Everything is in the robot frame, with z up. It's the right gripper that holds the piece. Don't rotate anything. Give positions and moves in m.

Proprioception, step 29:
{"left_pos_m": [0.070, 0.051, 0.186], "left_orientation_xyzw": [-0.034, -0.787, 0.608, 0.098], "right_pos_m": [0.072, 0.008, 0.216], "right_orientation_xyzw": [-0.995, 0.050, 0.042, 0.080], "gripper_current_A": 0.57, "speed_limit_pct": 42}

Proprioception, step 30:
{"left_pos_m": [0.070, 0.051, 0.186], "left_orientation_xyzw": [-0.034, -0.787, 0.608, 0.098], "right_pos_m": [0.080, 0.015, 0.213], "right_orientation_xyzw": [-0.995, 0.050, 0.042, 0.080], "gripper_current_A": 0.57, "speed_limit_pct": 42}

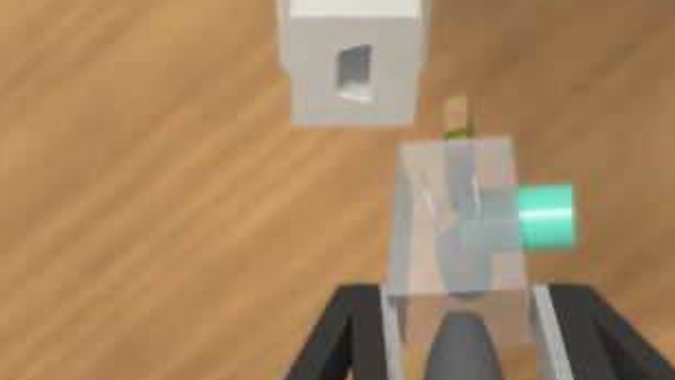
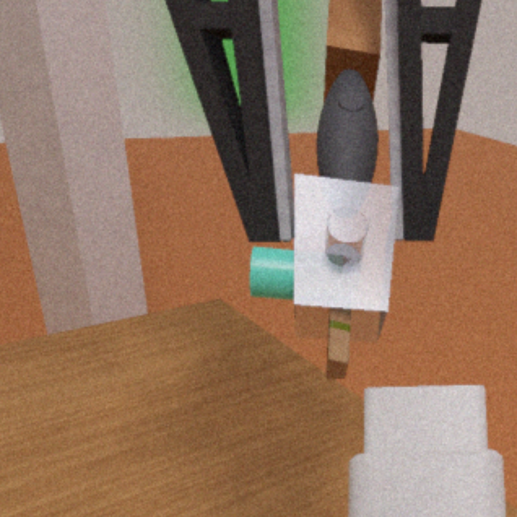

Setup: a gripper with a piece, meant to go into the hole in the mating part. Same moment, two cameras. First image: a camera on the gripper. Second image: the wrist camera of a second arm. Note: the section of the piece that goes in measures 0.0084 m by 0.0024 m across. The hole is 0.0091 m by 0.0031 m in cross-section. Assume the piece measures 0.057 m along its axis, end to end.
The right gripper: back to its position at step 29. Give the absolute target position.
[0.072, 0.008, 0.216]
